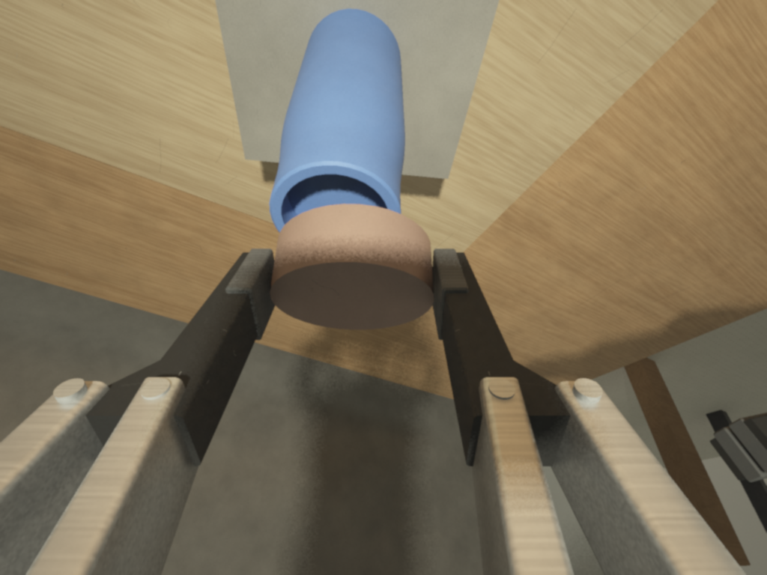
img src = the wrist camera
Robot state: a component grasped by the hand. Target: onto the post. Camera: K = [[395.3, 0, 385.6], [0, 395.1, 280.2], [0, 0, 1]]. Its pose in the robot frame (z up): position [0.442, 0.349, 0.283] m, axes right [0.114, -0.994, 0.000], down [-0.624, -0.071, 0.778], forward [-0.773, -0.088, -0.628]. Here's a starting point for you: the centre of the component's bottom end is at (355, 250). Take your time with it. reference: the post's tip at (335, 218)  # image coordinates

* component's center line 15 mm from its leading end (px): (353, 292)
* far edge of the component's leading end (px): (350, 283)
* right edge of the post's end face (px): (397, 225)
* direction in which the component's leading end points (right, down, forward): [0.00, -0.89, 0.46]
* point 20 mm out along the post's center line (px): (330, 262)
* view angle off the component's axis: 59 degrees
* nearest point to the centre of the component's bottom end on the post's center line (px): (332, 247)
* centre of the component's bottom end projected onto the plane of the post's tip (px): (357, 221)
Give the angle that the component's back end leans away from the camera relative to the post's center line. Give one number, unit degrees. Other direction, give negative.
12
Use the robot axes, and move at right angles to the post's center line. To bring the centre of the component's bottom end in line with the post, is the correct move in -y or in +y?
+y
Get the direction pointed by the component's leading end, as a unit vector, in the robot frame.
[0.20, 0.02, -0.98]
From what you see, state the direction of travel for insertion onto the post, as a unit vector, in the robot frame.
[0.00, 0.00, -1.00]
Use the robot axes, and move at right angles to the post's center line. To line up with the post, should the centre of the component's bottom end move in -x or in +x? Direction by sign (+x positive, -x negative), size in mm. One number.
0.5
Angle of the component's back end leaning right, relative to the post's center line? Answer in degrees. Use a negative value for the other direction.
2
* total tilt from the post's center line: 12 degrees
